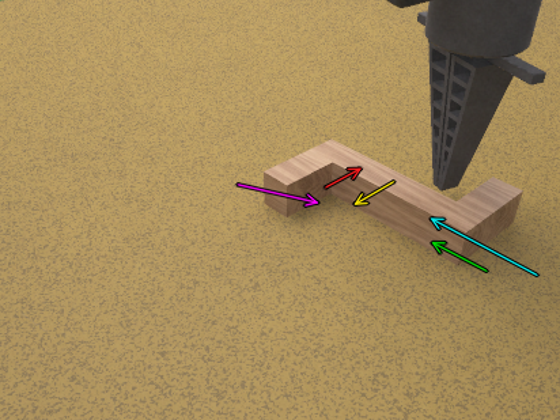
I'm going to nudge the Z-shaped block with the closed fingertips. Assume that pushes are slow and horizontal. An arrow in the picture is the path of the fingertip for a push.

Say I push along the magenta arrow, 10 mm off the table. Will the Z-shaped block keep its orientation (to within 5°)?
No.
